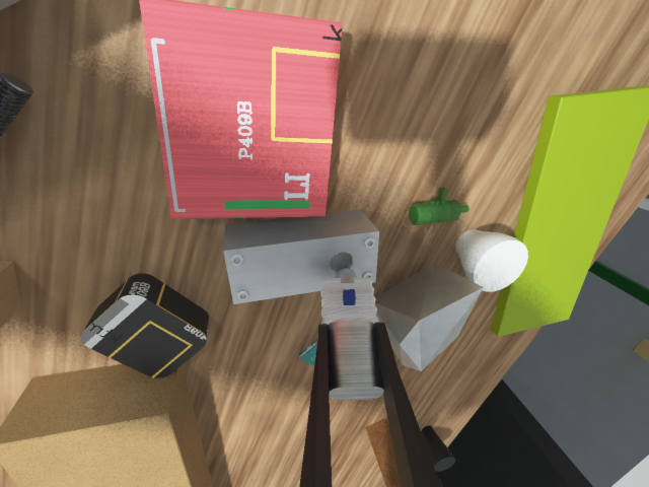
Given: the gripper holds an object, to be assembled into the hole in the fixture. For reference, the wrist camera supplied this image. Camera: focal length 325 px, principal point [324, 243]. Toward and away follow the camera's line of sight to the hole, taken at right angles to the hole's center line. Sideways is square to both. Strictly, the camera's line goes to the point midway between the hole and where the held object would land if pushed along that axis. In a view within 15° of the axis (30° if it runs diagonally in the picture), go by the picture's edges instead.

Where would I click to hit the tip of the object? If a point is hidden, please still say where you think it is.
[345, 275]

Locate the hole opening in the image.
[341, 263]

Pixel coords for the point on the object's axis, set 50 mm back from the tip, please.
[354, 368]

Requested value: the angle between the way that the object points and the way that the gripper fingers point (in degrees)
17 deg

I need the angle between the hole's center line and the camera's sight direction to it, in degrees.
36 deg

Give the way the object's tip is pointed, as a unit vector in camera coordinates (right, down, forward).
[-0.02, -0.72, 0.69]

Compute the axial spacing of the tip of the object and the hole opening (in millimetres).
4.8 mm

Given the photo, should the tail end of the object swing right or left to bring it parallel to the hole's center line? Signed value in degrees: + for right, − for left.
+18

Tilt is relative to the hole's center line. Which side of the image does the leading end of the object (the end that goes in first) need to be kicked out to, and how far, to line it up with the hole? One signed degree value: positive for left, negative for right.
18°

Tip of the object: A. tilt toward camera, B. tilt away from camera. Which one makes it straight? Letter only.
B

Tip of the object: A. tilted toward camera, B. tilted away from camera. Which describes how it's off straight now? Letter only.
A

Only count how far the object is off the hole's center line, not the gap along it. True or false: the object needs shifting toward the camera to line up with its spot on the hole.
True

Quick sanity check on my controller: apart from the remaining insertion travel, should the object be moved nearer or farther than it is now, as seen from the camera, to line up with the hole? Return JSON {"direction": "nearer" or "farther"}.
{"direction": "nearer"}
